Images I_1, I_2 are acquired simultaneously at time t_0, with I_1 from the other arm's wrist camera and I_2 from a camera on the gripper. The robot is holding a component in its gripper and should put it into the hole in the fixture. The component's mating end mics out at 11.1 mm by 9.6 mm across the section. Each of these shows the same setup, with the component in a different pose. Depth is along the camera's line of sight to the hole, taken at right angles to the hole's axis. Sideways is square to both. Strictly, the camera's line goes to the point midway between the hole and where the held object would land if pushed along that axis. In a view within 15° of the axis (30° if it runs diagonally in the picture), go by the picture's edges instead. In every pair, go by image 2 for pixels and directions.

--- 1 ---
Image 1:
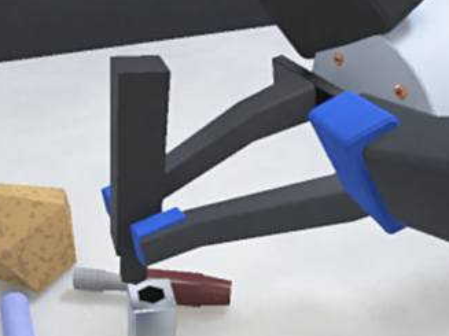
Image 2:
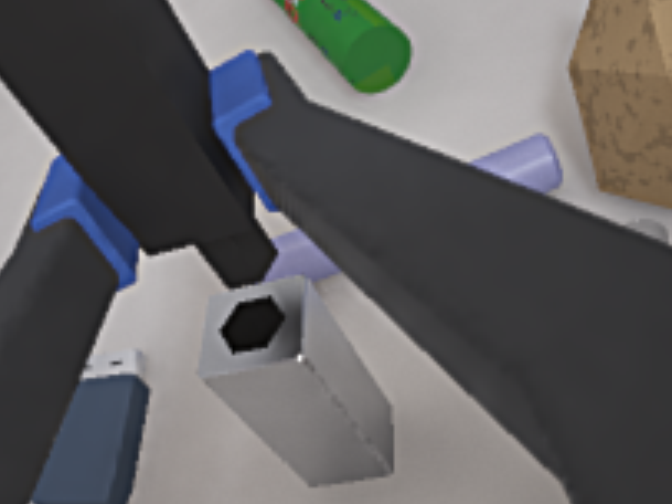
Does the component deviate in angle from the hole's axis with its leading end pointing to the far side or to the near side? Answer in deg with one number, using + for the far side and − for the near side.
+3
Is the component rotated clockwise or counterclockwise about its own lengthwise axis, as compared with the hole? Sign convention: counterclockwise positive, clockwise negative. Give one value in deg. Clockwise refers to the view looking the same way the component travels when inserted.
+2
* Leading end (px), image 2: [247, 262]

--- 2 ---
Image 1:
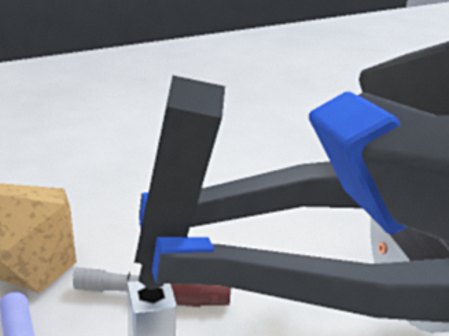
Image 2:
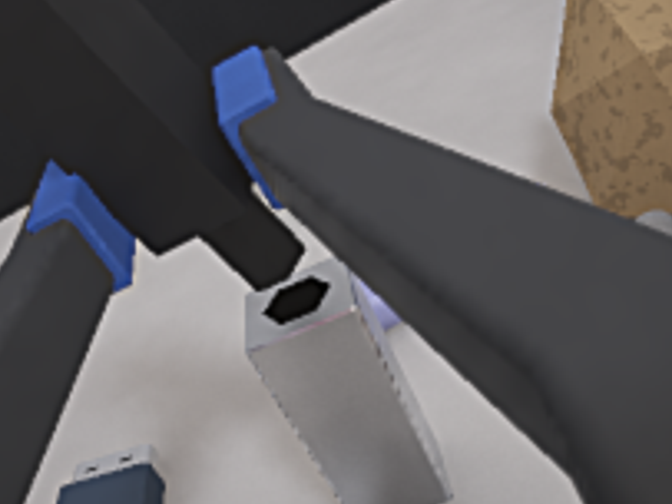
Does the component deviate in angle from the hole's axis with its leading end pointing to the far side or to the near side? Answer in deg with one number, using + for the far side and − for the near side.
+4
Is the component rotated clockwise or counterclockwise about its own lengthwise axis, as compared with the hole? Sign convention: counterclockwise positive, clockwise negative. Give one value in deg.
-16
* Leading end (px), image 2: [277, 263]

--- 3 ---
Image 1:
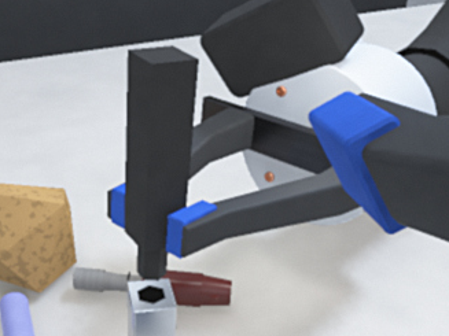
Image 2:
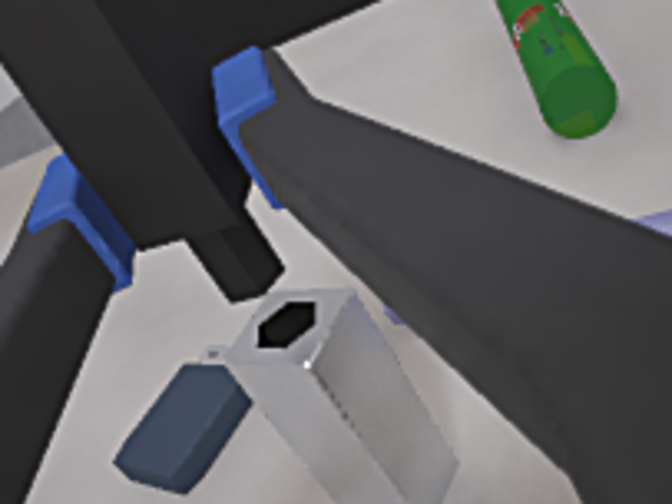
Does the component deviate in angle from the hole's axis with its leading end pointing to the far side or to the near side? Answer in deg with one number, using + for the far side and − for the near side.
+4
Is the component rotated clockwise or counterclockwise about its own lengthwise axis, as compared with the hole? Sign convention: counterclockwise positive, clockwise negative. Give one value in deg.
+18
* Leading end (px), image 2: [254, 278]
